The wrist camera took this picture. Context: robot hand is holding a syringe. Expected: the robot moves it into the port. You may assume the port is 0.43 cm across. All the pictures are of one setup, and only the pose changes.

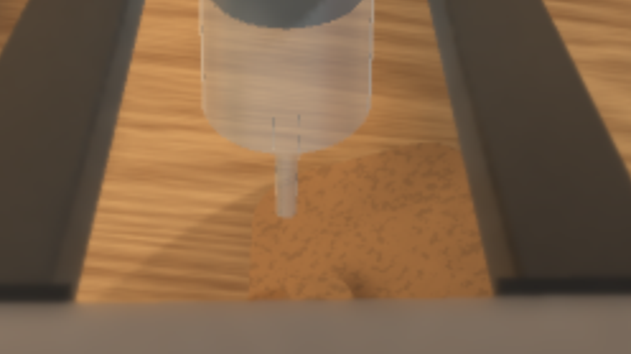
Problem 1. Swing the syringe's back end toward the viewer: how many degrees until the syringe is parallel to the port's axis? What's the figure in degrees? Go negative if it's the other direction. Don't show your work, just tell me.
-6
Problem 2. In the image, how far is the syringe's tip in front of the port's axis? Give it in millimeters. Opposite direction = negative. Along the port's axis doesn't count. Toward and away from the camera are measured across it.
-5.9
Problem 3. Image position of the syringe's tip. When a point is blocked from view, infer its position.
[286, 210]
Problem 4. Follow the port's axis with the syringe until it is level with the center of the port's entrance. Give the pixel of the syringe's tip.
[310, 277]
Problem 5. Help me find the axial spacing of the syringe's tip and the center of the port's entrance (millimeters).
12.3

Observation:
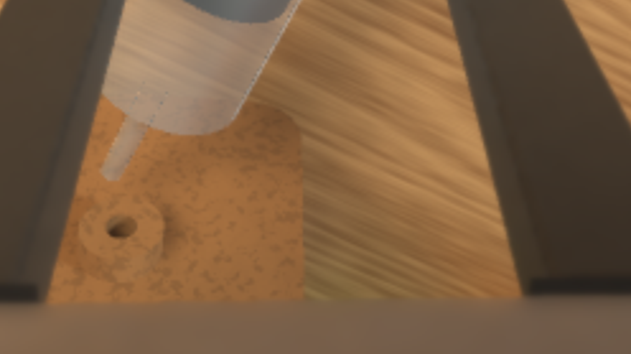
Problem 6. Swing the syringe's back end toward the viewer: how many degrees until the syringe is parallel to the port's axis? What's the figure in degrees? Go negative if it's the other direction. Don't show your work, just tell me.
-4
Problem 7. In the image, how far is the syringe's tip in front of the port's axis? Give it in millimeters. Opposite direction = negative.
-5.5
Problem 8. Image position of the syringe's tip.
[110, 173]
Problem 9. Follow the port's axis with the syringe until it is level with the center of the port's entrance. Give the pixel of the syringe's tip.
[109, 198]
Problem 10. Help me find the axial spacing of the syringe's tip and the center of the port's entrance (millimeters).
4.5

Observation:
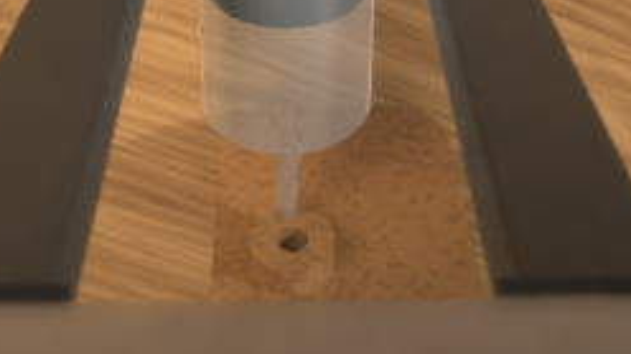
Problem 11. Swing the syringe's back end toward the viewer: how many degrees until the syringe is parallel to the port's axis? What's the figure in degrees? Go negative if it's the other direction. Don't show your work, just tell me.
0
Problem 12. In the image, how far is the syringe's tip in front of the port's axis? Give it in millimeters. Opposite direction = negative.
-5.4
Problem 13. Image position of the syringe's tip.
[286, 210]
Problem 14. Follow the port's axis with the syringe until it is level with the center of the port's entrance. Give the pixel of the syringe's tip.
[286, 211]
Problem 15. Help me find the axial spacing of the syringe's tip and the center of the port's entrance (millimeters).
0.2

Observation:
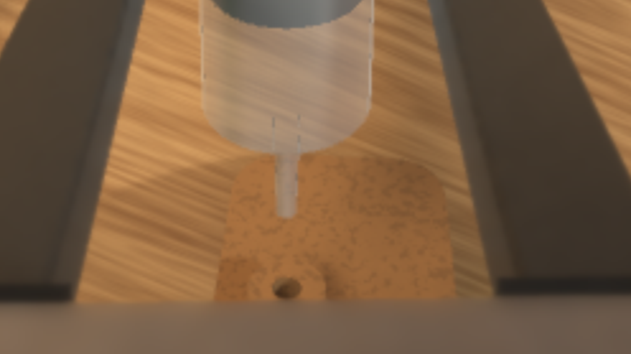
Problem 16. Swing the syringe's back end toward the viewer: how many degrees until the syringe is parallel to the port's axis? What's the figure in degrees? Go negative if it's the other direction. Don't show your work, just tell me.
0
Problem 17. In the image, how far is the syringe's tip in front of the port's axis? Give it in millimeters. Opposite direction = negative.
1.5
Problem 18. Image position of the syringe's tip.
[286, 210]
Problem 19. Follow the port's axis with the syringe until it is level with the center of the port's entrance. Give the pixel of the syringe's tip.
[285, 296]
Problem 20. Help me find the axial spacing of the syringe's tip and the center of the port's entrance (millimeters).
15.5

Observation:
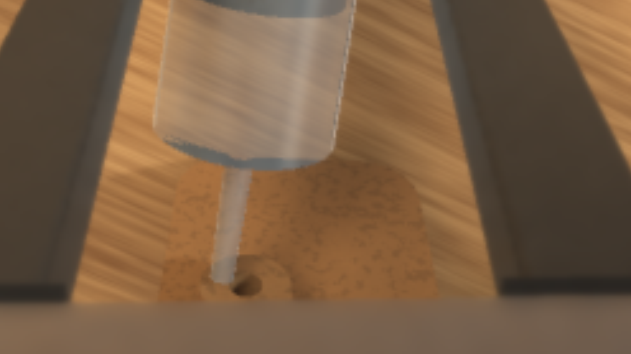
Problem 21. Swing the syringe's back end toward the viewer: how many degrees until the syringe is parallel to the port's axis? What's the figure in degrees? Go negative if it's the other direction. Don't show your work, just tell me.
10
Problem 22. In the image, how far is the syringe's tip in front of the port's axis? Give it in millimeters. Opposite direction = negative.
-0.2
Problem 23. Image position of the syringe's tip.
[221, 277]
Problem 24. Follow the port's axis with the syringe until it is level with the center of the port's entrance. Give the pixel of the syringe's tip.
[221, 283]
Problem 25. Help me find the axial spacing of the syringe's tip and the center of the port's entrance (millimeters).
0.9

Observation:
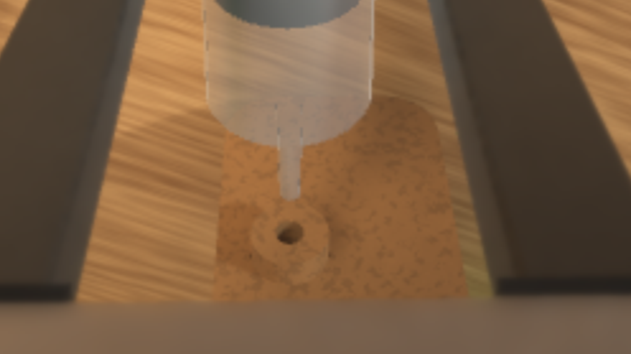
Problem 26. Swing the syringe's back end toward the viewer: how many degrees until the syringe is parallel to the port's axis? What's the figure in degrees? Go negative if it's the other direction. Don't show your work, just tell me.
0
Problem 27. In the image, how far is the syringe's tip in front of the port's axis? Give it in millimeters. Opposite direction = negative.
0.1
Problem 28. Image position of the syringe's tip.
[289, 193]
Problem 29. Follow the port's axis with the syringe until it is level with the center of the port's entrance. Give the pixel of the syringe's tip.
[290, 232]
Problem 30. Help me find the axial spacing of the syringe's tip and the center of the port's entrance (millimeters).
7.7

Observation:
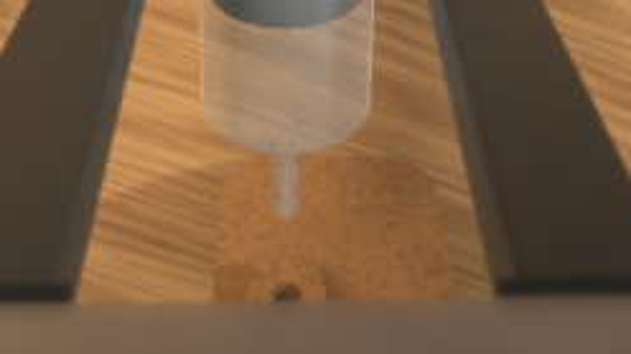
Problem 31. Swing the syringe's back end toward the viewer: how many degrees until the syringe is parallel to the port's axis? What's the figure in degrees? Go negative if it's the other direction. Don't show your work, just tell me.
0
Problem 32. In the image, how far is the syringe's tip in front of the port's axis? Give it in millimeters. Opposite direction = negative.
0.2
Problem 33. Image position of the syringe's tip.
[285, 211]
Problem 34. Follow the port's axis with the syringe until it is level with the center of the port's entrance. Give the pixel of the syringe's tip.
[285, 295]
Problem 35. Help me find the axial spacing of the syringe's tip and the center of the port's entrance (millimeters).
15.3

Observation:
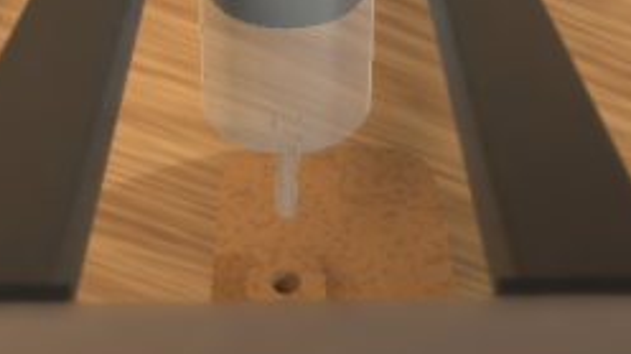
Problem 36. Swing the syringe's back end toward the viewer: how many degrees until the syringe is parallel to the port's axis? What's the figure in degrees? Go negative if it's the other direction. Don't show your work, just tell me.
0
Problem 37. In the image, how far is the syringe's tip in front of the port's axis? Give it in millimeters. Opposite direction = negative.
0.0
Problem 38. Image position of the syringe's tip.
[286, 210]
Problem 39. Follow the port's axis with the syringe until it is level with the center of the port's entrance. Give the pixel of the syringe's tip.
[285, 282]
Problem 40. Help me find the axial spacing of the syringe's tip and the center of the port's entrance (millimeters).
13.0
